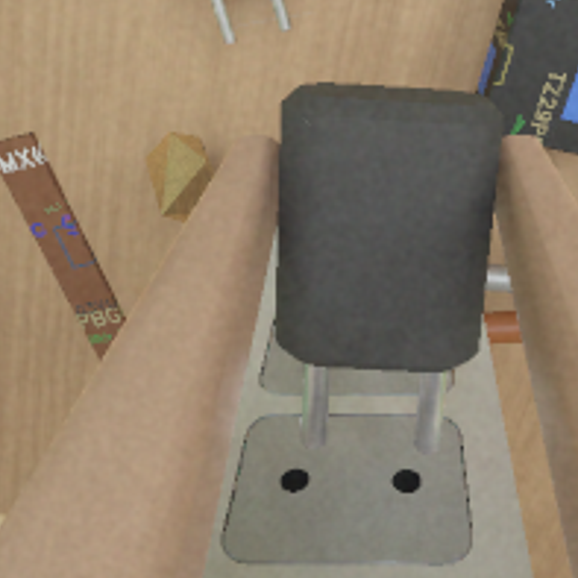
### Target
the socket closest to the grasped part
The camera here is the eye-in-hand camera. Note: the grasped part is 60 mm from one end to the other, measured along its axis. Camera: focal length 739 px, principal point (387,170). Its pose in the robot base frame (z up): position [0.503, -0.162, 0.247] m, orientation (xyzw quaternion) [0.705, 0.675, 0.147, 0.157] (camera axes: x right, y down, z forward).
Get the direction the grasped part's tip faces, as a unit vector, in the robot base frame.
[0.98, -0.11, 0.17]
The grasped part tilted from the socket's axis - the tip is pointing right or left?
Left
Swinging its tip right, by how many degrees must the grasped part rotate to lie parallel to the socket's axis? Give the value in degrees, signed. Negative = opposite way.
+4
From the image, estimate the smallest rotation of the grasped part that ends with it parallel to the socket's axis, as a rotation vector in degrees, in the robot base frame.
[0, 9, 3]
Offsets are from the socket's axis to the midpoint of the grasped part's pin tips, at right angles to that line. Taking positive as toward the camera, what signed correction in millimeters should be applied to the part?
+1.3 mm
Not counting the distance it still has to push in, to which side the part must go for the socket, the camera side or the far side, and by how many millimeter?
To the camera side, 1.3 mm.
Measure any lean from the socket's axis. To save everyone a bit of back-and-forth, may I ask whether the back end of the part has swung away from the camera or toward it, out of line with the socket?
Away
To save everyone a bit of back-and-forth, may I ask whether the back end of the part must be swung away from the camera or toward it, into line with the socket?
Toward
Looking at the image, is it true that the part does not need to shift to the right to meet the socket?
Yes
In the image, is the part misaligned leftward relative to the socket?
No
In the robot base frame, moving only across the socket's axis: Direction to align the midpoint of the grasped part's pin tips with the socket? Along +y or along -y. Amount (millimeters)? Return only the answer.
3.3 mm -y
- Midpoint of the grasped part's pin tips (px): (370,445)
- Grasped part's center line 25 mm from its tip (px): (379,309)
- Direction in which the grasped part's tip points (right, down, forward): [-0.06, 0.96, 0.26]
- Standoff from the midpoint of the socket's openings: 6.4 mm
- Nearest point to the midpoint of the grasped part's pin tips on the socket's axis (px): (350,452)
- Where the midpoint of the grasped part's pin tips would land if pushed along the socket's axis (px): (370,473)
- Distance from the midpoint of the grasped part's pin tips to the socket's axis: 3.6 mm
